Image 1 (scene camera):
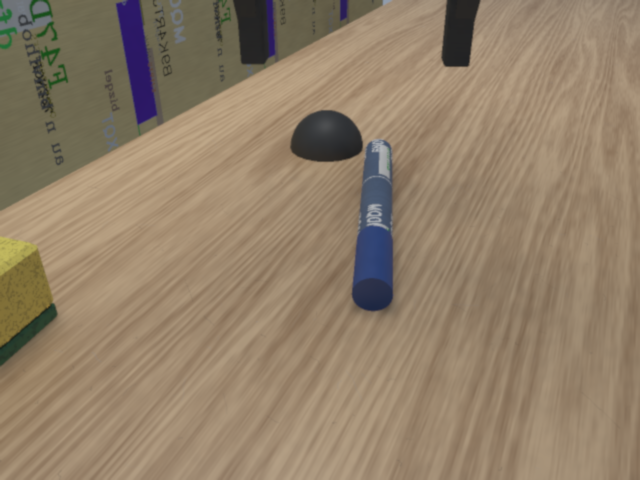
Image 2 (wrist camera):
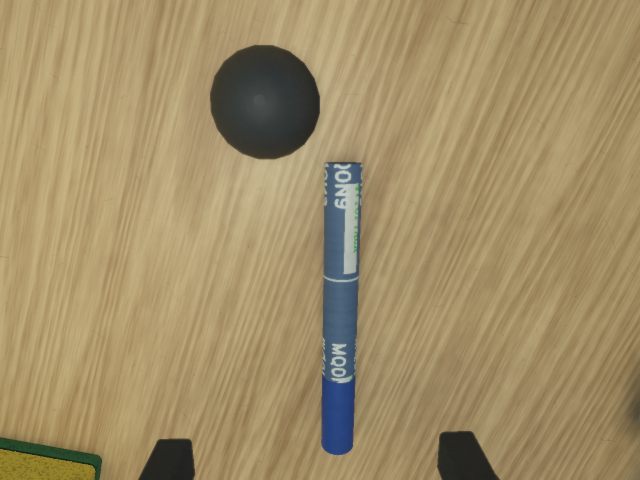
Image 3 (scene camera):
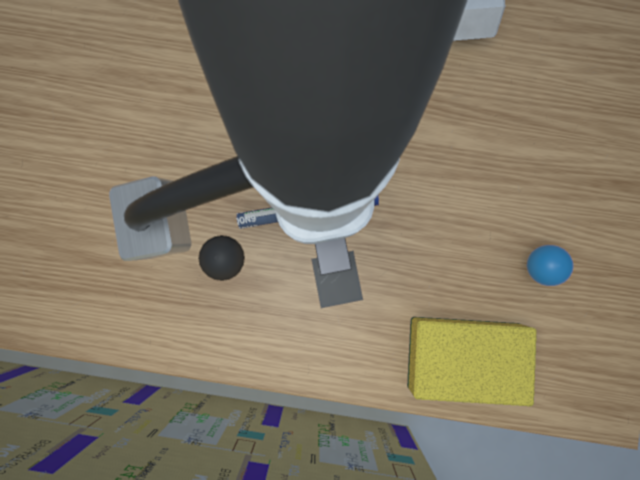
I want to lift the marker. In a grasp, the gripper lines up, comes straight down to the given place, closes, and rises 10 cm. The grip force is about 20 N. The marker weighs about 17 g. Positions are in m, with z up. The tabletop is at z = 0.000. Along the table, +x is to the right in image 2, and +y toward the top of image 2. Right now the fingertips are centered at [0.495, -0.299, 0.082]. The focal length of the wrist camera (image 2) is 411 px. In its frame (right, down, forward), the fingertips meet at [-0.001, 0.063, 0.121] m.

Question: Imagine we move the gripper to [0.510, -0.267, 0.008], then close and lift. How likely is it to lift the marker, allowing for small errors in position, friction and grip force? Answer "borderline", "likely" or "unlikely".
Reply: borderline
